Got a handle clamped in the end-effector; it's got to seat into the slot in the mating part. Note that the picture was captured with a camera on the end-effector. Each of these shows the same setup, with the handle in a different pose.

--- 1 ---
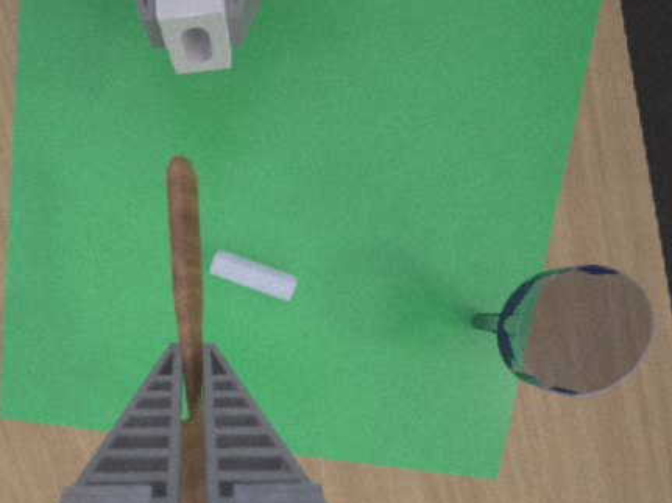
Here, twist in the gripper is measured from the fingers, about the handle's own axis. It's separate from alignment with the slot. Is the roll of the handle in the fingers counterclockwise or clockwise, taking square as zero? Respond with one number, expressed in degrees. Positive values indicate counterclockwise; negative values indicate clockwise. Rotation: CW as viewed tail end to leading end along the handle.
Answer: +28
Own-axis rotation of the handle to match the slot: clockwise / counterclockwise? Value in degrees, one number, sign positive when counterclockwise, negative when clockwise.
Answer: -19
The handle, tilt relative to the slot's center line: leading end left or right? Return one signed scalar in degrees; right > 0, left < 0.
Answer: -2
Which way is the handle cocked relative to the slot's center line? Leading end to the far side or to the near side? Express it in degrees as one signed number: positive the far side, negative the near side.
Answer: -4
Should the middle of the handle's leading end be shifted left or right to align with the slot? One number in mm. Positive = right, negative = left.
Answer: +5.1

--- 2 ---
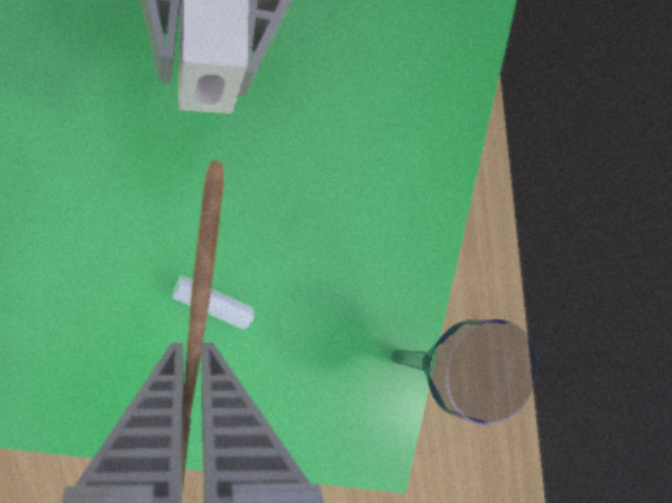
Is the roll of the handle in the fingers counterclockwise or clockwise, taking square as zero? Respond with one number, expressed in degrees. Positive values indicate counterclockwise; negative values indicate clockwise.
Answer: -2
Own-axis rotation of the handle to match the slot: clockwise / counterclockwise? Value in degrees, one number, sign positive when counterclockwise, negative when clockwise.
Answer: -3
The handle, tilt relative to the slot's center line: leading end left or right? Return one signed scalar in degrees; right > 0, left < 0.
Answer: +6
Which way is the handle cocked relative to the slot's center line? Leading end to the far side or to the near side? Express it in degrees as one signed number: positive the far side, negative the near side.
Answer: 0
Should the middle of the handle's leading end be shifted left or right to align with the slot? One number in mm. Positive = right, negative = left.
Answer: -2.0

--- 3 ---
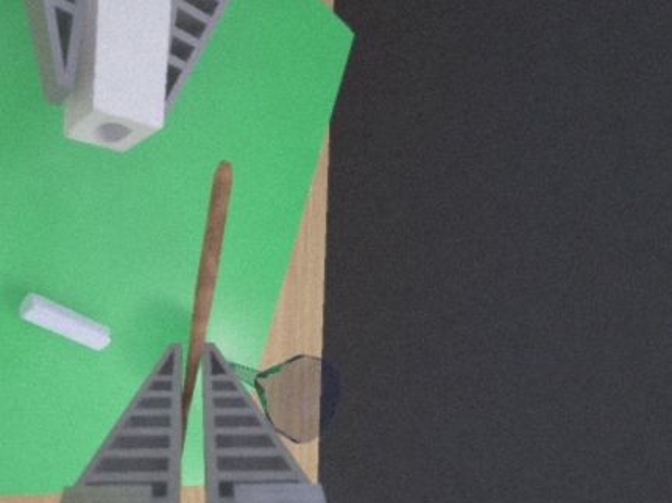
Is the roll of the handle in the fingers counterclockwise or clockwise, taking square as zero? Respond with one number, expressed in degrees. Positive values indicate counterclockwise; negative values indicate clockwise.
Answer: -1
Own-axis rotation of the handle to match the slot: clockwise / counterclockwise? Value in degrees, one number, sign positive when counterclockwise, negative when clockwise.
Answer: -30
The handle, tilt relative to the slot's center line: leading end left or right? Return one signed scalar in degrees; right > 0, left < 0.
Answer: +5
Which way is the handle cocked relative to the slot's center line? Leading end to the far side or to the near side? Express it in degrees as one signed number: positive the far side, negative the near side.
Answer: +5
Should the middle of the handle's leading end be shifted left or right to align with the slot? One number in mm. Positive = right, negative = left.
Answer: -30.2

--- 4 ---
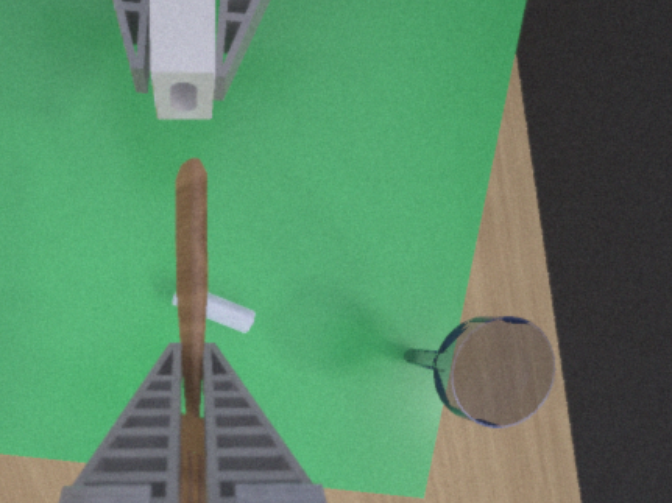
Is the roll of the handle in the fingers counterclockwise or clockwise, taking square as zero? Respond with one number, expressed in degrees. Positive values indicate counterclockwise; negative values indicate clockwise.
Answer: -32
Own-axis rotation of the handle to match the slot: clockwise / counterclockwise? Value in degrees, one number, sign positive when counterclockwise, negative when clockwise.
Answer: +32
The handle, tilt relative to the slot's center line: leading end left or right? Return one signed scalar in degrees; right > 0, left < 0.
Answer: 0
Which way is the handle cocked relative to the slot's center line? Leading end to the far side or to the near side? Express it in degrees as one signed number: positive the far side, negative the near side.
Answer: -1
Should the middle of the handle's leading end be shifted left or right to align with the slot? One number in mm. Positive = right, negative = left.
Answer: -1.8

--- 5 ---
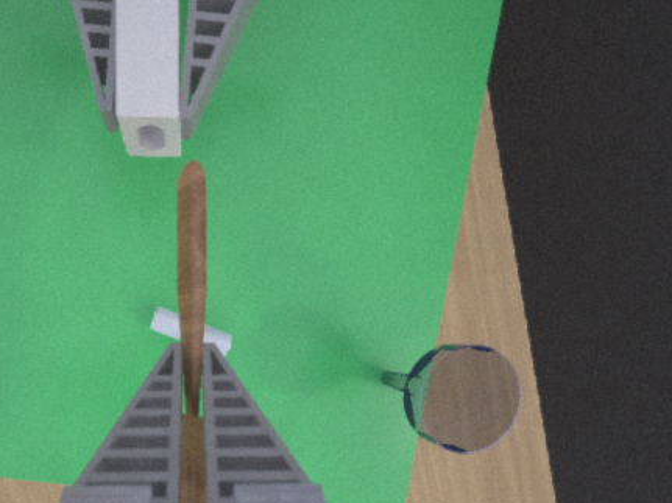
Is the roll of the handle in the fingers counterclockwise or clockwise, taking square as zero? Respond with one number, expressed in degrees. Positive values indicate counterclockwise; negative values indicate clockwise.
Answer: -27
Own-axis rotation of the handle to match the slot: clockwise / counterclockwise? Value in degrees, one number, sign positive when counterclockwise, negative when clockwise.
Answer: +27
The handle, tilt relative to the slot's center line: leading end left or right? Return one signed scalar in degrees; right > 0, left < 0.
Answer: 0
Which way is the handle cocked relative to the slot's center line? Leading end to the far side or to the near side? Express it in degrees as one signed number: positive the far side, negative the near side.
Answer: 0
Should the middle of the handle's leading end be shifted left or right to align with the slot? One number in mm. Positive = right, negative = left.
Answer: -11.3

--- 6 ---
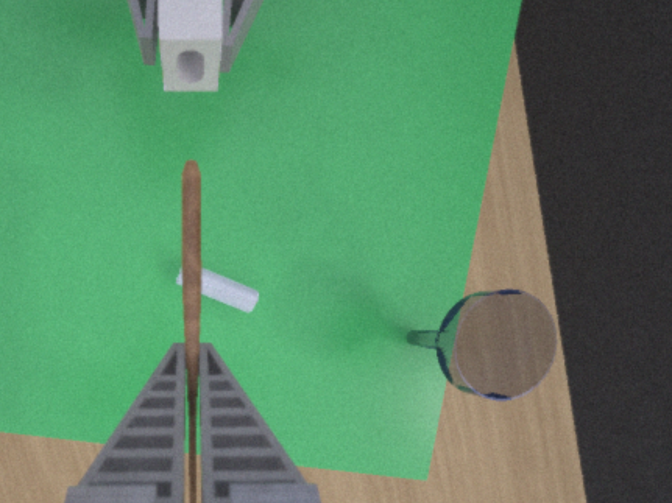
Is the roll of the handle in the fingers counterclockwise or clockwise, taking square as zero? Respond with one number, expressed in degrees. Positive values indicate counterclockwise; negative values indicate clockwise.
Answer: 0
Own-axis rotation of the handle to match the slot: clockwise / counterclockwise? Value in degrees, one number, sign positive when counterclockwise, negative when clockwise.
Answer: 0
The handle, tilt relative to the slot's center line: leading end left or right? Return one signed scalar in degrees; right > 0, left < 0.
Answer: 0
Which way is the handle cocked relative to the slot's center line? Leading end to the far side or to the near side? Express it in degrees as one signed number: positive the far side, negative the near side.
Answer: 0
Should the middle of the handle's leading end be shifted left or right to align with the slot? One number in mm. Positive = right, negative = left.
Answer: 0.0

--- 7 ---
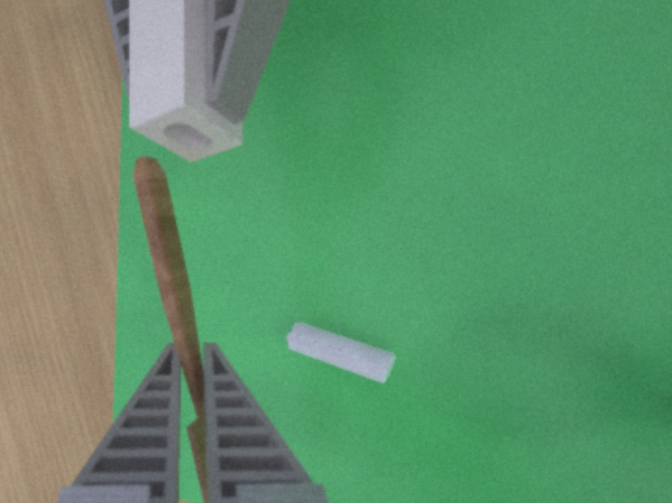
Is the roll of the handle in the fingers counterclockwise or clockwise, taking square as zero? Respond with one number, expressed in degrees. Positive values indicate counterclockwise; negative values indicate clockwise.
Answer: +26
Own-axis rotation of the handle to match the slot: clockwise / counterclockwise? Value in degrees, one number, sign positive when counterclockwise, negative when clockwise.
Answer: +11
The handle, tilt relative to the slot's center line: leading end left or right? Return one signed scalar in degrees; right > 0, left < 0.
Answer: -13
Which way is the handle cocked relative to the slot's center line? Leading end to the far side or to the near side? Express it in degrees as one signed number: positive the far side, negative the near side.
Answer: -11
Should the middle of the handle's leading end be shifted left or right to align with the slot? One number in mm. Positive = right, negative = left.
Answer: +10.6

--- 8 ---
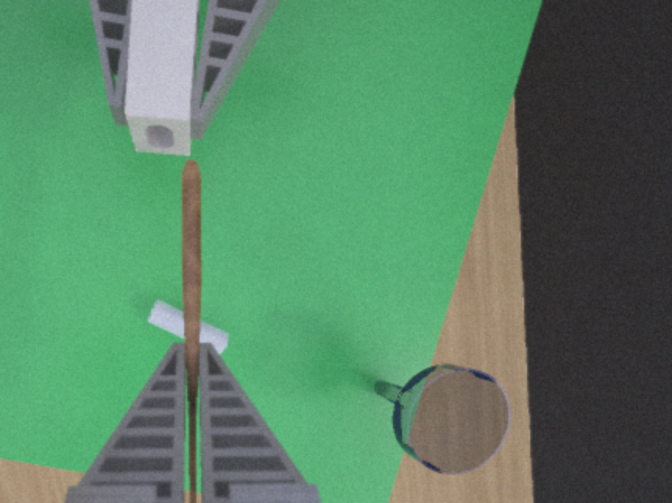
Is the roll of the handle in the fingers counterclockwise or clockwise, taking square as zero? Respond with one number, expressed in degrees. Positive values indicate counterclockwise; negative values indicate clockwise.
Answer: 0
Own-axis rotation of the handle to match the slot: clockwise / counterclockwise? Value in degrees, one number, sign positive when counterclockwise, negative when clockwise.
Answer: 0
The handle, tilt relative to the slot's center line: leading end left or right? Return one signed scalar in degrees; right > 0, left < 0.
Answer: -4
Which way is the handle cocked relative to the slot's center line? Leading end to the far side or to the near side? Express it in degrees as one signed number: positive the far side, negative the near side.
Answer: +4
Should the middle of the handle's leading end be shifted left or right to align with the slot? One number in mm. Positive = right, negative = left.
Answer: -9.3
